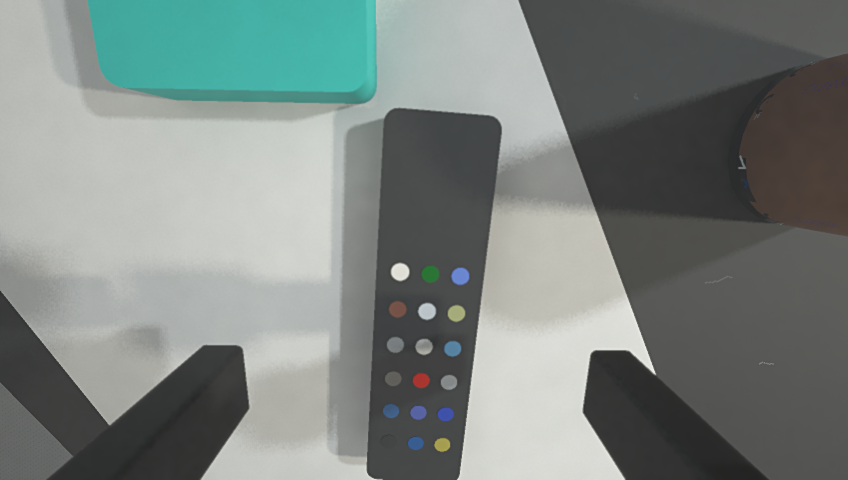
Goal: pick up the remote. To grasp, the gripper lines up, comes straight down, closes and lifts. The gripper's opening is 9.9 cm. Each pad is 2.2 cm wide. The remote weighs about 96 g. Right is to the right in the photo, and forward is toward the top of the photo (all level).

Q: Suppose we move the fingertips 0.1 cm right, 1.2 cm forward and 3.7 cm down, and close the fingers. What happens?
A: The fingers miss it, and close on air.

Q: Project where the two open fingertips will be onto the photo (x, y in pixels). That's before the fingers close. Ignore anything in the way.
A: (294, 290) and (547, 294)

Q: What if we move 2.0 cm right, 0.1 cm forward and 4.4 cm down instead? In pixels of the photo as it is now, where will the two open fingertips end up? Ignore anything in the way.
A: (347, 309) and (583, 312)

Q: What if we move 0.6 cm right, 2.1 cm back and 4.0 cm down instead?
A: (314, 362) and (548, 365)

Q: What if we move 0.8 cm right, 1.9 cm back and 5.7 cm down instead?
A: (329, 336) and (540, 339)

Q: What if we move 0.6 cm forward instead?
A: (247, 358) and (585, 362)
